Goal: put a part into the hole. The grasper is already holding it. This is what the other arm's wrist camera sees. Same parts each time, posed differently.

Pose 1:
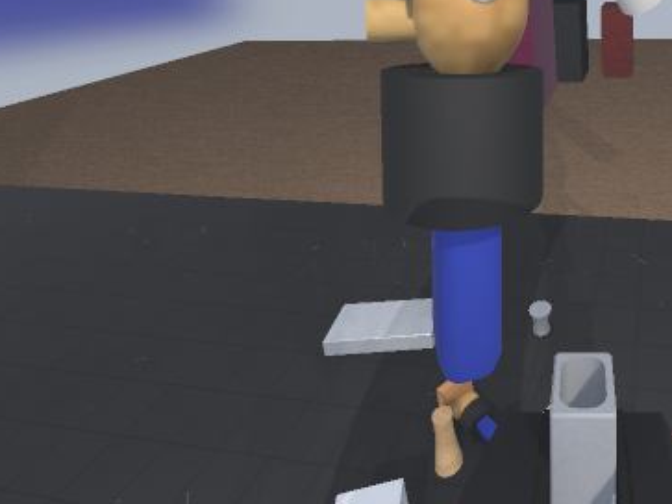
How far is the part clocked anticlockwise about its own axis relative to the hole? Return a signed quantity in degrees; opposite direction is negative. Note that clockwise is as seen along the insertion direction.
23

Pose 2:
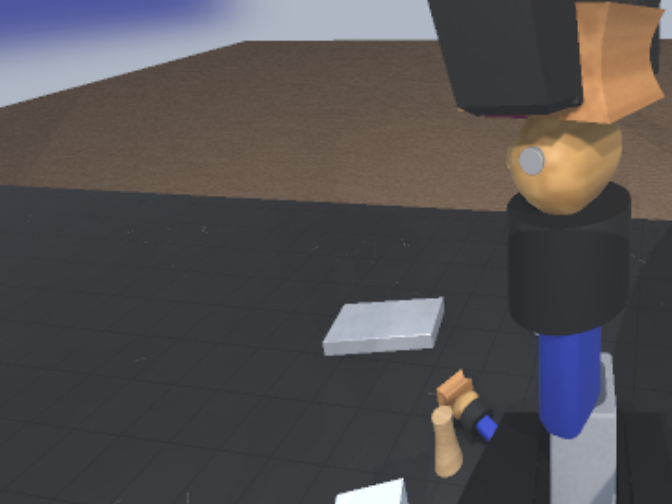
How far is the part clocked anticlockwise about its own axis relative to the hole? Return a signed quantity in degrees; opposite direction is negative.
-25
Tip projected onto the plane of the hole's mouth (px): (571, 422)

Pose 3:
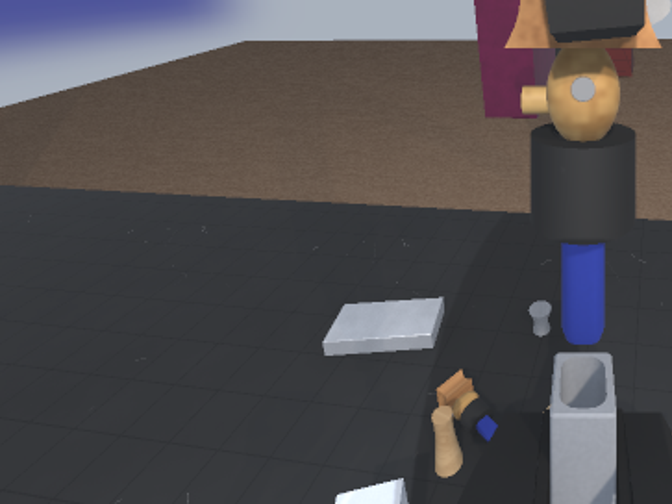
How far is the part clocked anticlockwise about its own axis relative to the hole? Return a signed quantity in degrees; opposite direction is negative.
0
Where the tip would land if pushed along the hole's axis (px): (583, 380)

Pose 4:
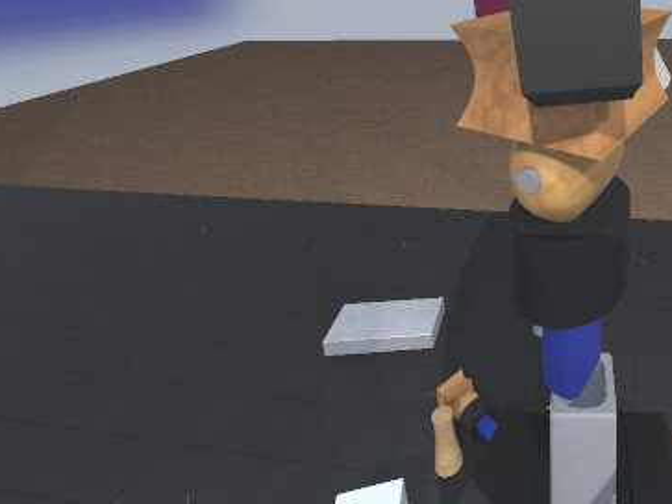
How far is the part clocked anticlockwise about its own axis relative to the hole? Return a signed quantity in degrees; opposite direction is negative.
-28
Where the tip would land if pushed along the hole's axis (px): (573, 380)

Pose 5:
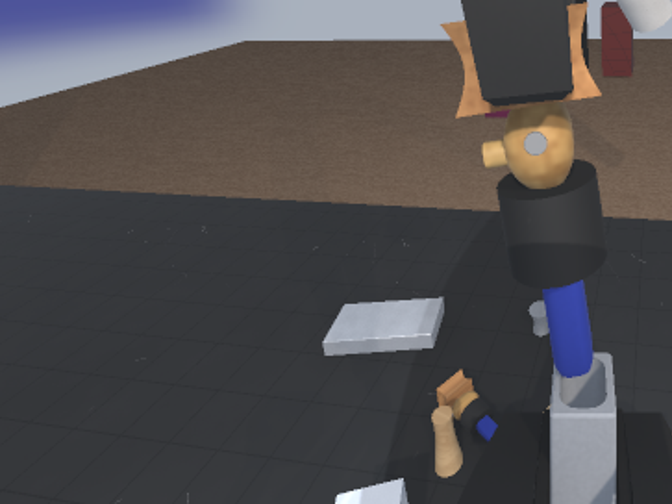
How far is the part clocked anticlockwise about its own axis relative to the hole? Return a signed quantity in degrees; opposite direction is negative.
2
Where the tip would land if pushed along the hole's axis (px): (575, 364)
